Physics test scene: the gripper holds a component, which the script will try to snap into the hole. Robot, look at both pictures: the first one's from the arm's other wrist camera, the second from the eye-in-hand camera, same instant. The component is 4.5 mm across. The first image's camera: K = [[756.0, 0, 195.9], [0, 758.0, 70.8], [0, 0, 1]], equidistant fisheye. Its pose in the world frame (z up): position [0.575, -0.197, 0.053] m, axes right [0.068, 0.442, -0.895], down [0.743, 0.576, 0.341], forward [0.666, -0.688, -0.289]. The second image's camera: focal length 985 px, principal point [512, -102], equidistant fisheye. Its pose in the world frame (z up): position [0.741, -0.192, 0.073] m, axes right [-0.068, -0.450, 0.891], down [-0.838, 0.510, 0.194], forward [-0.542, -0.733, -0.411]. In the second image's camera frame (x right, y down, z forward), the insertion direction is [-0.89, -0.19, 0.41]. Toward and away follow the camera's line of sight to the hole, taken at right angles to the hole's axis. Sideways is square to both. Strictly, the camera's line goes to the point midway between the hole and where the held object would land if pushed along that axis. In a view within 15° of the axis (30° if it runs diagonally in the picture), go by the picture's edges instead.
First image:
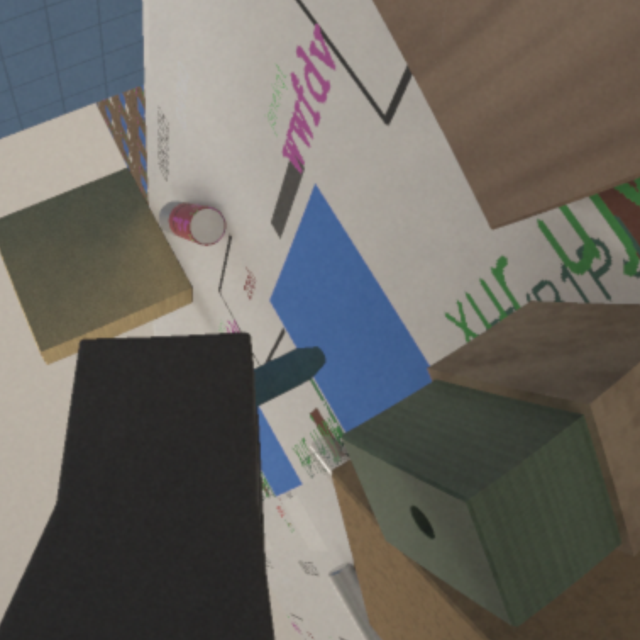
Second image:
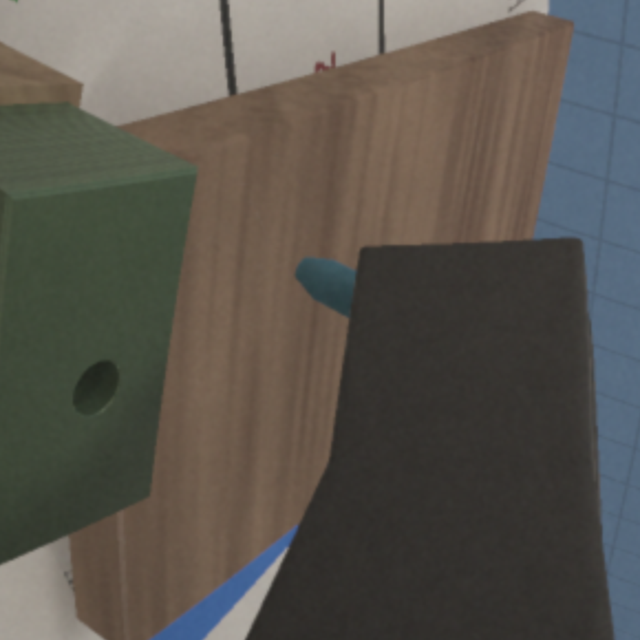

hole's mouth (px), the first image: [422, 522]
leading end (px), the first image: [320, 355]
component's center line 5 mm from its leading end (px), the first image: [287, 372]
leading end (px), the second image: [302, 267]
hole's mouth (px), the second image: [97, 389]
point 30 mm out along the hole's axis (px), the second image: [410, 570]
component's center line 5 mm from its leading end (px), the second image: [343, 290]
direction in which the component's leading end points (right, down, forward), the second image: [-0.88, -0.28, 0.38]
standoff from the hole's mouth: 1.6 mm
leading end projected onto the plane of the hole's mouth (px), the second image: [289, 262]
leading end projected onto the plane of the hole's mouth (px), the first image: [331, 349]
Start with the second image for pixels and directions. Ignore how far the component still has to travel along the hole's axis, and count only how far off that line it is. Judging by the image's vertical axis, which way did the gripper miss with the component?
Up
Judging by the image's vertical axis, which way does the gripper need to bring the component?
Down
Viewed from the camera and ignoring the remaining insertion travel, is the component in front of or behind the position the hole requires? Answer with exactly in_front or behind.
behind
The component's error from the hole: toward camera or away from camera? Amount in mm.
Away from camera, 18.0 mm.
